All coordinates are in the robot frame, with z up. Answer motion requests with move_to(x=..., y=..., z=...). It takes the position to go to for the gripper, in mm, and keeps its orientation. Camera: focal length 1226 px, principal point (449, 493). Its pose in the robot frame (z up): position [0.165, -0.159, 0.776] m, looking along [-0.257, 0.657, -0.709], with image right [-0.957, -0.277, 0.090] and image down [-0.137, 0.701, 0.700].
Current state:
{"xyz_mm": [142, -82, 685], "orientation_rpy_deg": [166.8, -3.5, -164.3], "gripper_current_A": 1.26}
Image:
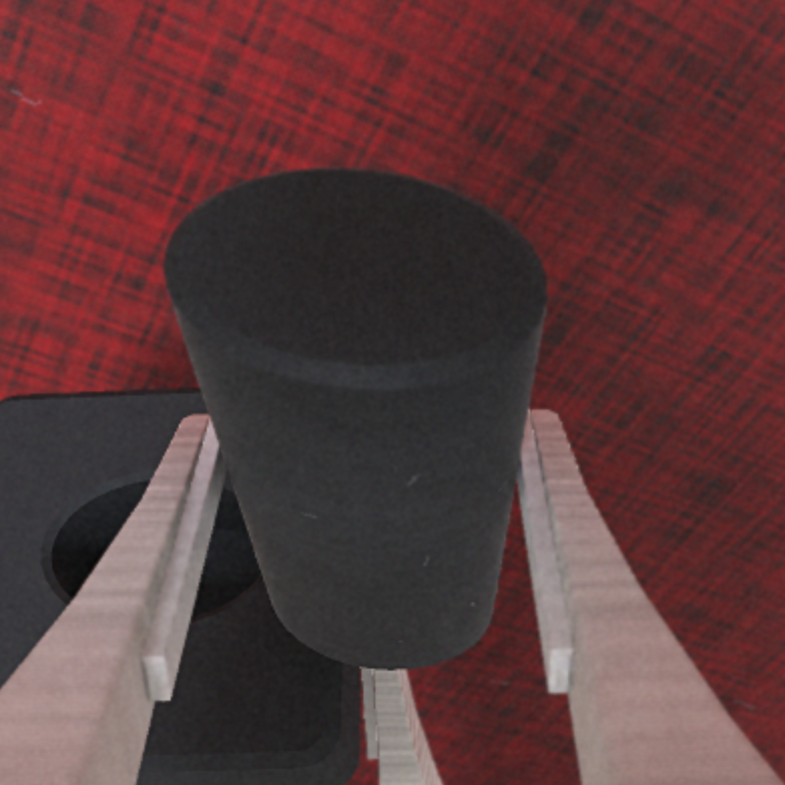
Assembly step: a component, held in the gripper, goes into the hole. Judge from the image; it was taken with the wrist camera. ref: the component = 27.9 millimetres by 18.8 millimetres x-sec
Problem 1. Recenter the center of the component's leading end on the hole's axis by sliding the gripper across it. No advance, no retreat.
move_to(x=170, y=-76, z=675)
